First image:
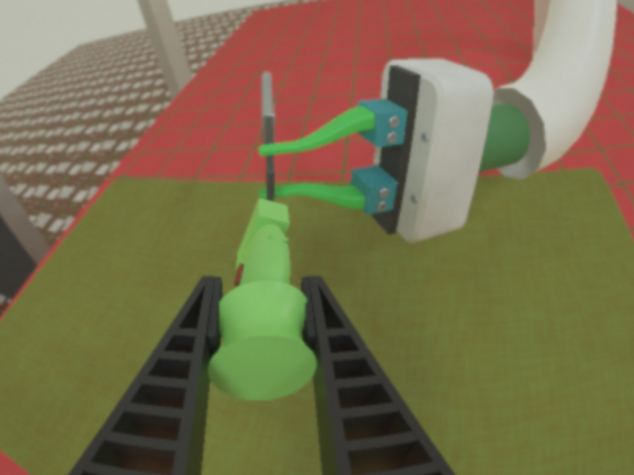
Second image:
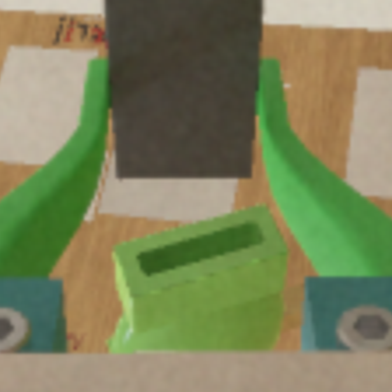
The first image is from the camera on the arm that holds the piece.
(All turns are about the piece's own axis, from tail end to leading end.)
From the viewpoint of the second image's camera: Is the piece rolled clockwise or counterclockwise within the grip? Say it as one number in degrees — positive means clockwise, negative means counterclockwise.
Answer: -18
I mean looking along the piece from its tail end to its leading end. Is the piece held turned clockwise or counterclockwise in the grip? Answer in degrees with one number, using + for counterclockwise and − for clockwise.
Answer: -18
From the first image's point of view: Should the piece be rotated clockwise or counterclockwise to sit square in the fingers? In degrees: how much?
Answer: counterclockwise, 18°
